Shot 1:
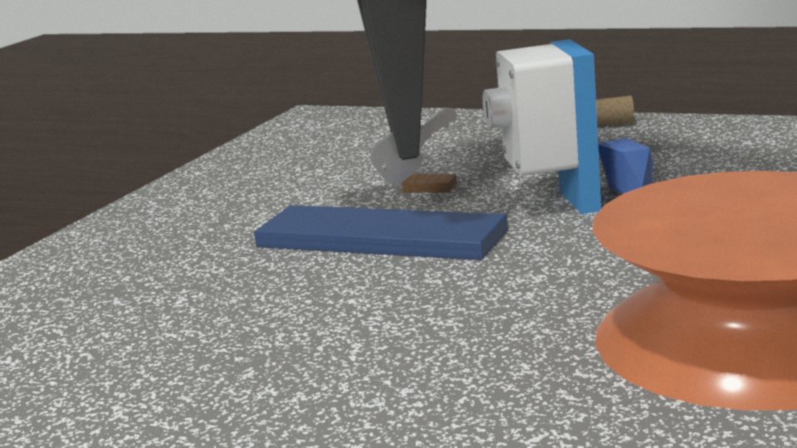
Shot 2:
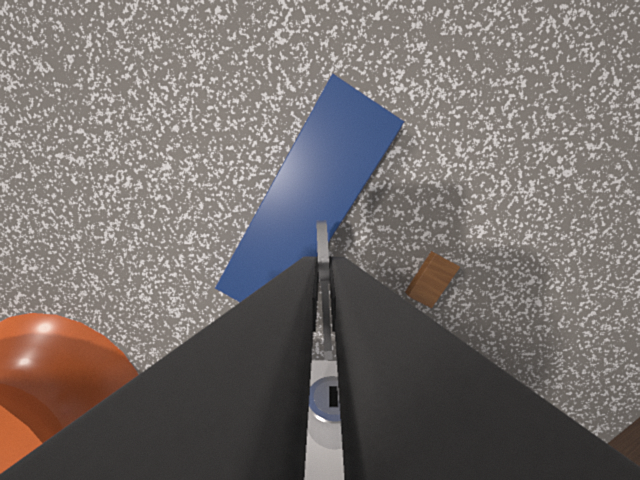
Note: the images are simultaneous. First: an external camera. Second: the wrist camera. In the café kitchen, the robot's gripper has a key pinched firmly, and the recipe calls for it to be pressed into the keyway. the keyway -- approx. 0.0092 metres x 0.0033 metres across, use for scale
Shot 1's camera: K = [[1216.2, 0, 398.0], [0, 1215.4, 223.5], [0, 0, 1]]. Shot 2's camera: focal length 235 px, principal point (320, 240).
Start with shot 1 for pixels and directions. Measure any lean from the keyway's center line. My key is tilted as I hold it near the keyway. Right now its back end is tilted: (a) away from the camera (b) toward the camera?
a
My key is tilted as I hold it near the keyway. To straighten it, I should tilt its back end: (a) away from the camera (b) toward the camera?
b
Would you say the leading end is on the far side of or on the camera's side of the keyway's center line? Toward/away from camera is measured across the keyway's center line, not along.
camera's side
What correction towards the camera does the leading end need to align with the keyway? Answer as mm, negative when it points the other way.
-2.3
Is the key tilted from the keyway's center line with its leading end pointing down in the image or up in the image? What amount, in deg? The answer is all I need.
30 deg up
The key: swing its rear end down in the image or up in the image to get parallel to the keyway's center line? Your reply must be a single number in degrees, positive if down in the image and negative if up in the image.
-30
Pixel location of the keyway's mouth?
(487, 109)
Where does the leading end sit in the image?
(455, 111)
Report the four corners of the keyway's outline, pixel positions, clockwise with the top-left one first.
(485, 100), (487, 101), (488, 118), (487, 117)
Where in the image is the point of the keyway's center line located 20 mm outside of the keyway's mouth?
(448, 114)
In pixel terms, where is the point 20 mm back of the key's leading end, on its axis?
(424, 135)
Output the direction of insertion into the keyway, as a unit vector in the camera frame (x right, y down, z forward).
[0.98, -0.15, 0.11]
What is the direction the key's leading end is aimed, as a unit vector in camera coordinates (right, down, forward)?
[0.79, -0.62, -0.02]
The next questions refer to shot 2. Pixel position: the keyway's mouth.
(333, 396)
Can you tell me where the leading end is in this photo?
(328, 359)
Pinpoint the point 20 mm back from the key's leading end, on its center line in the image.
(325, 299)
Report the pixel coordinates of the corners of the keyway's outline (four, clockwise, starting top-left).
(328, 386), (337, 386), (338, 407), (329, 407)
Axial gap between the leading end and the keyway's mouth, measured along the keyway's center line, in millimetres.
16.9 mm
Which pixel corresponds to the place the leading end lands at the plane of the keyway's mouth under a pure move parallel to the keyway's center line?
(328, 400)
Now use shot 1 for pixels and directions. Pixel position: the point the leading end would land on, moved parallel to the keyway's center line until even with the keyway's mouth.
(487, 106)
